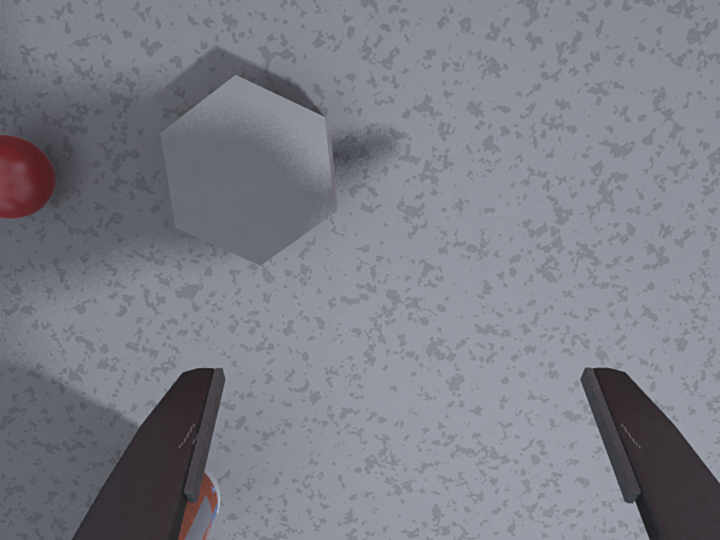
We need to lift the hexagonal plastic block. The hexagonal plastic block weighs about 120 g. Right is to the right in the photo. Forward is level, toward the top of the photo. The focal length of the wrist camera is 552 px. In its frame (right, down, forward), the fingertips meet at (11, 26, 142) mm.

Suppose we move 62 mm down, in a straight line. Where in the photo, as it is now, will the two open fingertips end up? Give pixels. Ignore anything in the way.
(266, 308) and (516, 308)

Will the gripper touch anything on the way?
No.

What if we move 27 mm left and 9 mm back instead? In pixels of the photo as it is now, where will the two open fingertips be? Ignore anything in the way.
(121, 404) and (473, 404)

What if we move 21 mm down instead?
(242, 345) and (553, 345)

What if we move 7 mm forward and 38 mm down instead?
(252, 309) and (537, 308)

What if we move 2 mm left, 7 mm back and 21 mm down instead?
(237, 367) and (546, 367)

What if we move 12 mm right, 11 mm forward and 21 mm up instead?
(253, 361) and (680, 360)

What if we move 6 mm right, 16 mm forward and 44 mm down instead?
(271, 276) and (551, 276)
